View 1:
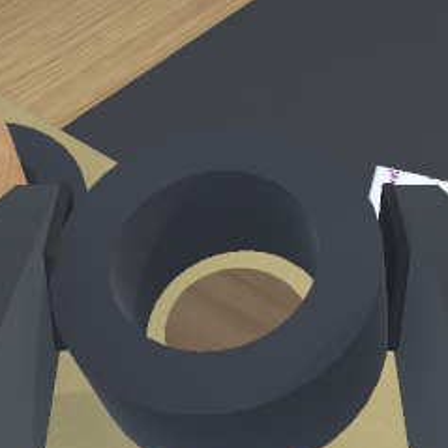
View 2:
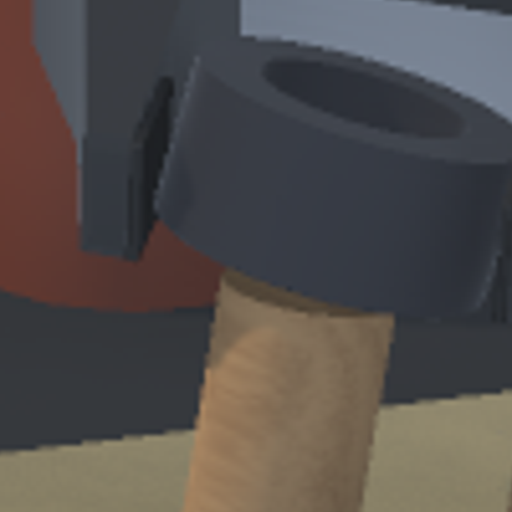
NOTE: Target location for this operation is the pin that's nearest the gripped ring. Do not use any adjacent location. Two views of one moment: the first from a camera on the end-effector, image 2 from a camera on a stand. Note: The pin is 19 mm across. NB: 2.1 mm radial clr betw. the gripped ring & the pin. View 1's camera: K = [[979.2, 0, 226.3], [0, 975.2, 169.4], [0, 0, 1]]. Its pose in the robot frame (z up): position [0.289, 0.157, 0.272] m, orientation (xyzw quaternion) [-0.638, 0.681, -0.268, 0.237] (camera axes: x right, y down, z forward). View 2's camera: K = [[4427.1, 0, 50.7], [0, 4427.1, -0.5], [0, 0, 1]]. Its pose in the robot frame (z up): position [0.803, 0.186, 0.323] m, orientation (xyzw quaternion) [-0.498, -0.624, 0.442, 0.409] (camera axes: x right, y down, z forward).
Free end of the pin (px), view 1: (238, 331)
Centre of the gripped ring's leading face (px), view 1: (237, 330)
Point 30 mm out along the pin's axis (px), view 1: (229, 195)
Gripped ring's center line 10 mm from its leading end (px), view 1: (224, 290)
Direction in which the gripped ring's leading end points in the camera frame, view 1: [0.16, 0.60, 0.79]
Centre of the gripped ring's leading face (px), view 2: (318, 251)
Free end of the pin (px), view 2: (309, 290)
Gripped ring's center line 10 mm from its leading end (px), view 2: (344, 164)
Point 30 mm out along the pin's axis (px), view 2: (355, 18)
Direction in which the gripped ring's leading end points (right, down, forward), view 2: [-0.26, 0.94, 0.23]
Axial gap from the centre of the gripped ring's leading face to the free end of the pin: 4 mm
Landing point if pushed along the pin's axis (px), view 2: (312, 285)
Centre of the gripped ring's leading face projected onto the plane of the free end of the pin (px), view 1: (238, 344)
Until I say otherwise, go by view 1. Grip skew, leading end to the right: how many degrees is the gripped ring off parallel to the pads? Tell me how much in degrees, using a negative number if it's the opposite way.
9
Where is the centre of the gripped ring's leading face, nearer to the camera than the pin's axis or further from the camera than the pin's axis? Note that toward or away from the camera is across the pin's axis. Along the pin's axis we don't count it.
Nearer
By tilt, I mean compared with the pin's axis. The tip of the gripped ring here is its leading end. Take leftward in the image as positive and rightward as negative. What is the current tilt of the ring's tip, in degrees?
-7°
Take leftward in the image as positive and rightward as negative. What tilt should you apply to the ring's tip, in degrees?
7°
